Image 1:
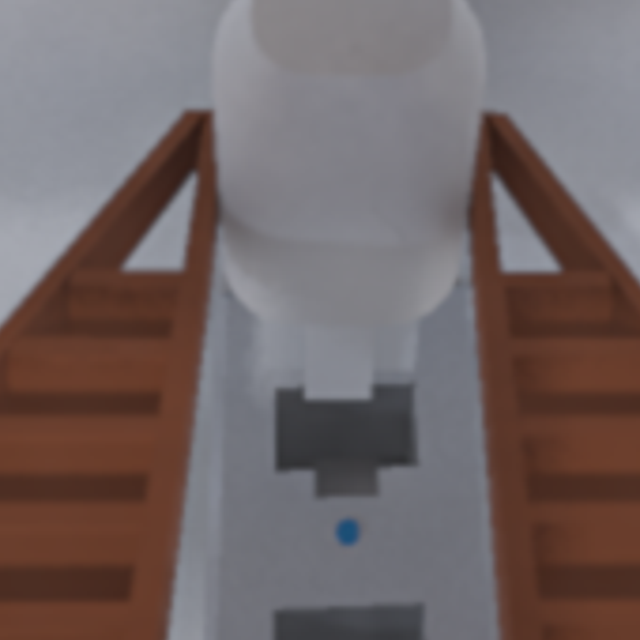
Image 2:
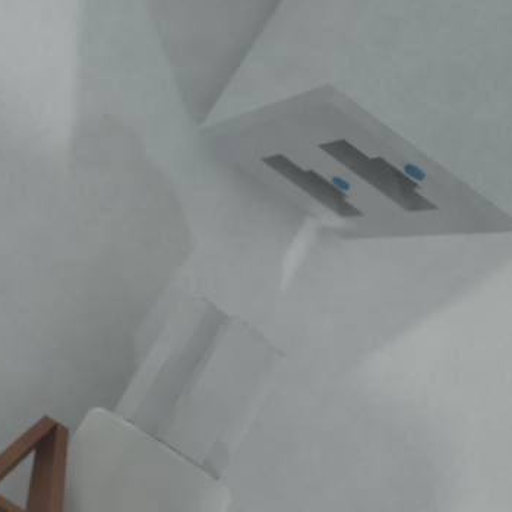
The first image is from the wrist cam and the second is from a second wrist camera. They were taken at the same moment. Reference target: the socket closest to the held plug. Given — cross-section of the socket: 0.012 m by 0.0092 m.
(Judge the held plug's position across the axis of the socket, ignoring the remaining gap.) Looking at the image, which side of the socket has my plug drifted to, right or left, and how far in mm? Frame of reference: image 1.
Left, 0.8 mm
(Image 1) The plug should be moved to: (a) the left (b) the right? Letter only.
b
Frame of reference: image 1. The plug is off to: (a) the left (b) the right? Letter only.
a
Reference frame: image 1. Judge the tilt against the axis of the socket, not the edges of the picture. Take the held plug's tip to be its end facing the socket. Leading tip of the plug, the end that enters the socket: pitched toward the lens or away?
Away
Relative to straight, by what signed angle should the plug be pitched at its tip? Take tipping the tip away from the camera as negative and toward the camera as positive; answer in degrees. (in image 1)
+3°
